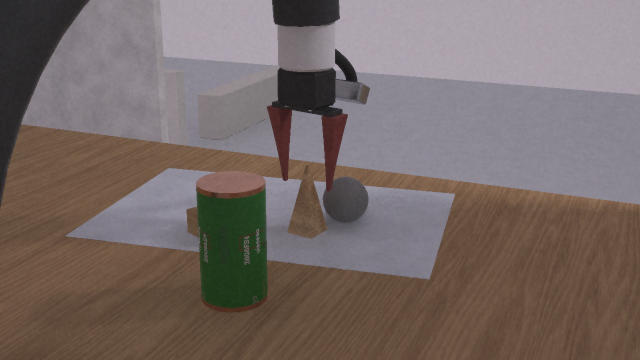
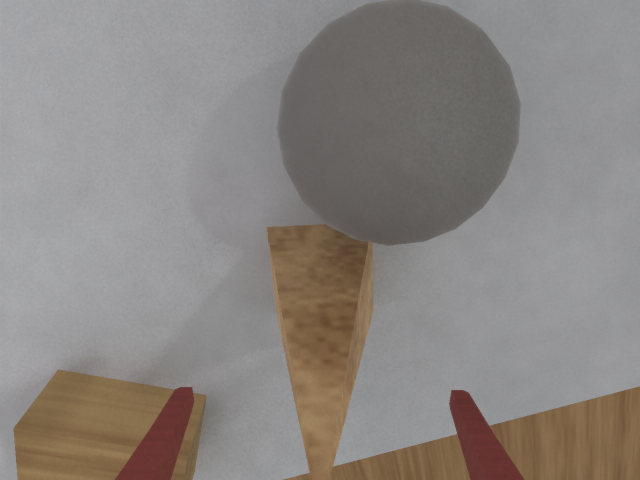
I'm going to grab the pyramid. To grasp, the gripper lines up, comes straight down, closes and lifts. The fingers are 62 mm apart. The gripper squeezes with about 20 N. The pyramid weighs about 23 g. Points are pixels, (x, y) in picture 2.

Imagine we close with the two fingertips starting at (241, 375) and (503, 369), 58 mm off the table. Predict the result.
It's held firmly, and lifts cleanly.
